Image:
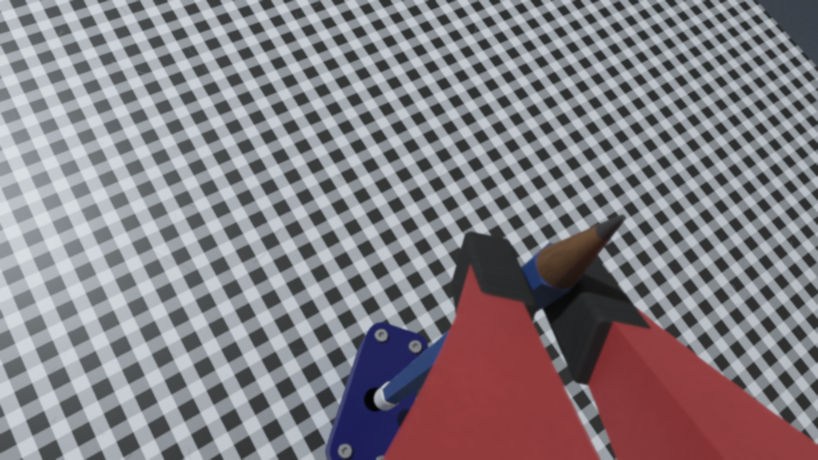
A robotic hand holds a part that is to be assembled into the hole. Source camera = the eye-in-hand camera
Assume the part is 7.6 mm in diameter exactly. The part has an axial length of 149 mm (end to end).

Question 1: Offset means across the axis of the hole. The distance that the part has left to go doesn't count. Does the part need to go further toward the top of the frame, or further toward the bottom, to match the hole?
Further toward the top

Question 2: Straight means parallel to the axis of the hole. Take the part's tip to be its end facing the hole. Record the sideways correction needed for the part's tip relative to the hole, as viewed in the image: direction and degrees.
Right, 3°

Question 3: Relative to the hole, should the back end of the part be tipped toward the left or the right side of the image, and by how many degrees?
Toward the left side, 3 degrees

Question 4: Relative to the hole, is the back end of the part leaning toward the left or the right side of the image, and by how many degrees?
Toward the right side, 3 degrees

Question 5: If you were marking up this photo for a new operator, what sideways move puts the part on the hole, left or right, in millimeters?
Left, 2 mm

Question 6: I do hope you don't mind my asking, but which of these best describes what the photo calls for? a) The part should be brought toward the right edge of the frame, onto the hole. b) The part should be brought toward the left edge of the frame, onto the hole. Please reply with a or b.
b

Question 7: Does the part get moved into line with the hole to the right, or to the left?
left

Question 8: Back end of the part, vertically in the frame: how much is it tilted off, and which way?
3°, up
